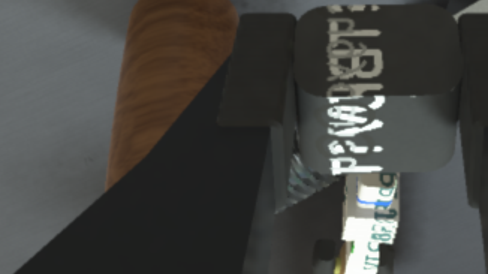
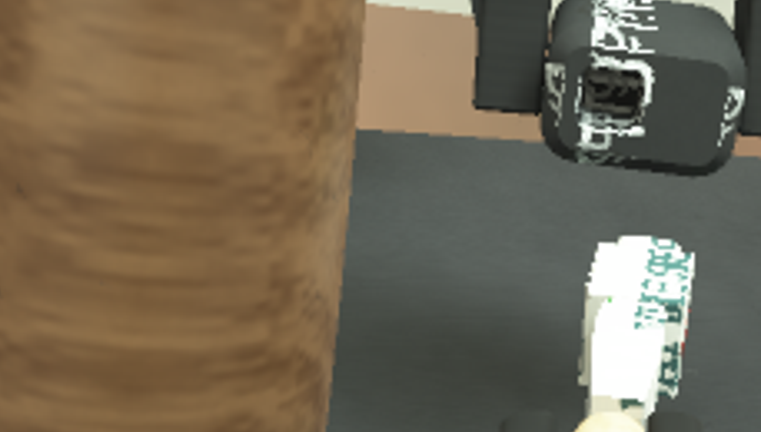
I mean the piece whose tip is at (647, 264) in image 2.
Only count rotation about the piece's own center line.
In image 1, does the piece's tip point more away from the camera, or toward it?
Toward

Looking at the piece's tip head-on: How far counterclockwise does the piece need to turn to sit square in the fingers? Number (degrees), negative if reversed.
-5

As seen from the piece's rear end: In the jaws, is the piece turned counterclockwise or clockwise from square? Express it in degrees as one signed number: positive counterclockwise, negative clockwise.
-5
